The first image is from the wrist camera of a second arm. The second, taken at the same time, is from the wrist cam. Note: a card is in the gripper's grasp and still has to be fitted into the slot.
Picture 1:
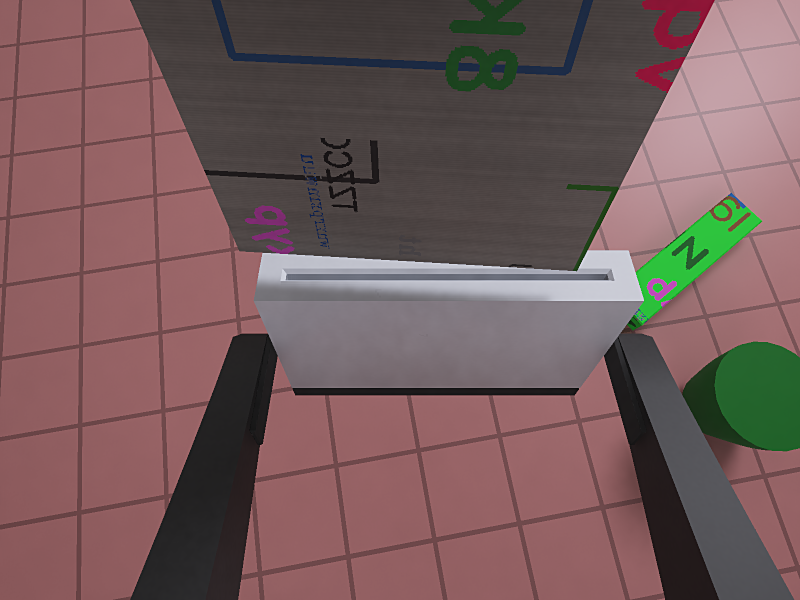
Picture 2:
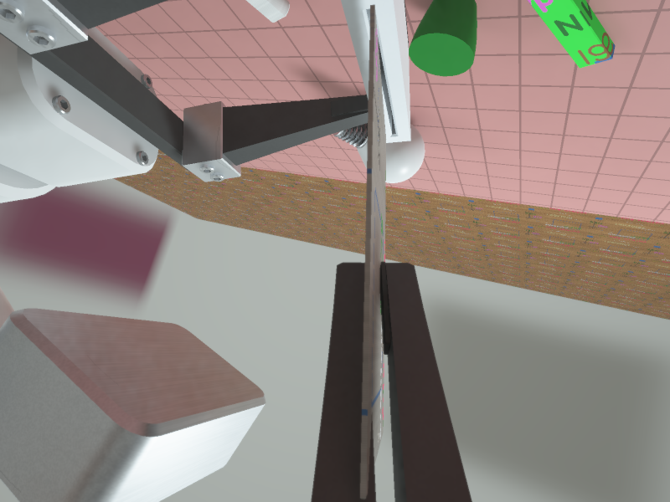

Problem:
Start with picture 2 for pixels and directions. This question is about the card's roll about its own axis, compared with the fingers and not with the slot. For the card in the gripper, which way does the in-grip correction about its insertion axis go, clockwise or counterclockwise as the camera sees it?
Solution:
clockwise
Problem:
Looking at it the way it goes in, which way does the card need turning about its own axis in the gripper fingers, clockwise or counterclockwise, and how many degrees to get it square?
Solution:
8° clockwise
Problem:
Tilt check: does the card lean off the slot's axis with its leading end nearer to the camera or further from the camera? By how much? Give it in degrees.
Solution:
0 deg
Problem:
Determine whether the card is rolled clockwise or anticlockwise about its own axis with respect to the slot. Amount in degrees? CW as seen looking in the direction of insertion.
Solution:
clockwise, 4 deg
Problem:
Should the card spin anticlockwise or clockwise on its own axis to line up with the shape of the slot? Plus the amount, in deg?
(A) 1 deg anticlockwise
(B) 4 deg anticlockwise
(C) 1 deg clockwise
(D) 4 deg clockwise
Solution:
B
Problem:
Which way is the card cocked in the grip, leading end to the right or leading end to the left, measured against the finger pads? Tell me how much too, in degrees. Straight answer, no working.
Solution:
right, 2 deg
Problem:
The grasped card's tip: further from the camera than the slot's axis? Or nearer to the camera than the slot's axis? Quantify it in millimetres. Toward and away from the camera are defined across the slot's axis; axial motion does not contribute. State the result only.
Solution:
nearer, 7 mm
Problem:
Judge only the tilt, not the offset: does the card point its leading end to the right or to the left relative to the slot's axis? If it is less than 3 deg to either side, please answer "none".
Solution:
none
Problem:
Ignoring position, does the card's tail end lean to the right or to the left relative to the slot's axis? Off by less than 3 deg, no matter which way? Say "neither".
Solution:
neither
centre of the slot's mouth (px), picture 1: (447, 274)
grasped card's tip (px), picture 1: (406, 259)
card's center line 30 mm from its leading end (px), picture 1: (409, 97)
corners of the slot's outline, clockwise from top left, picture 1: (291, 271), (602, 271), (604, 278), (290, 278)
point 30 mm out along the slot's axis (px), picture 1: (466, 126)
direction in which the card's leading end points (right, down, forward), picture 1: [0.00, 0.53, 0.85]
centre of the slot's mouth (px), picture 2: (384, 87)
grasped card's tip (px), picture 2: (380, 87)
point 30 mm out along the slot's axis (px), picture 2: (385, 192)
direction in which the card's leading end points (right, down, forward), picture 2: [0.04, -0.97, 0.22]
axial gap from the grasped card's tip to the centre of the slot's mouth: 5 mm
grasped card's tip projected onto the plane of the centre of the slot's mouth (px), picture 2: (380, 71)
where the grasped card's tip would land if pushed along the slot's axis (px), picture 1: (405, 276)
